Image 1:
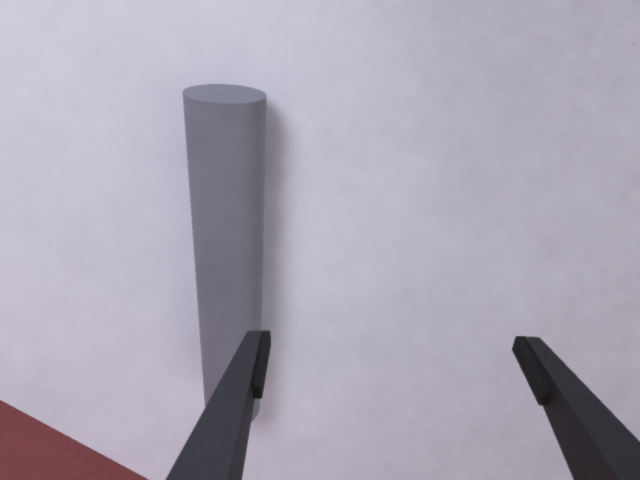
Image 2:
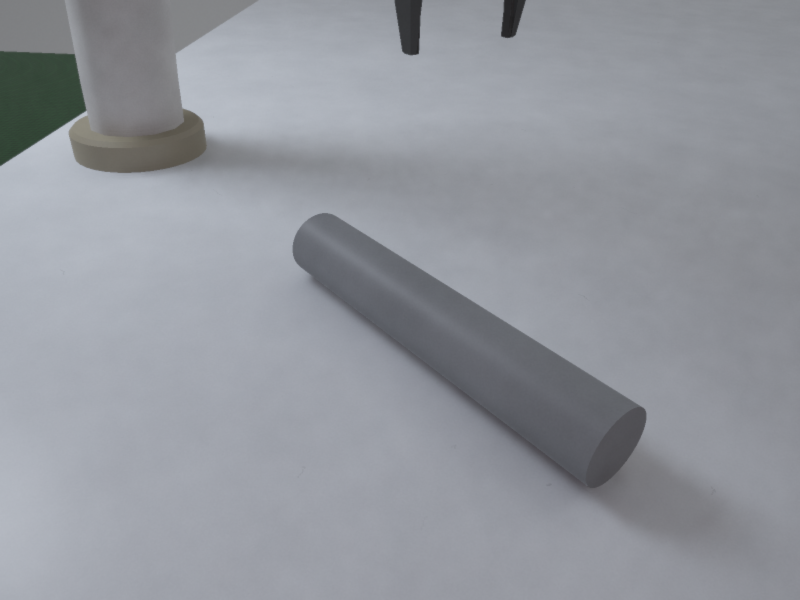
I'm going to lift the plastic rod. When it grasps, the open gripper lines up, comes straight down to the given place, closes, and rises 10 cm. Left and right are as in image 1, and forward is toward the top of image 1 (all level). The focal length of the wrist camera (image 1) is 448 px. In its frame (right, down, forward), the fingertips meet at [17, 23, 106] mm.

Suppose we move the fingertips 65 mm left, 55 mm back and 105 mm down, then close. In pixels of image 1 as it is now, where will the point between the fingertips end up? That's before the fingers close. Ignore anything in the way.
[229, 273]

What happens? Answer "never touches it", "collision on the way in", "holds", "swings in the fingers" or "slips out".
holds
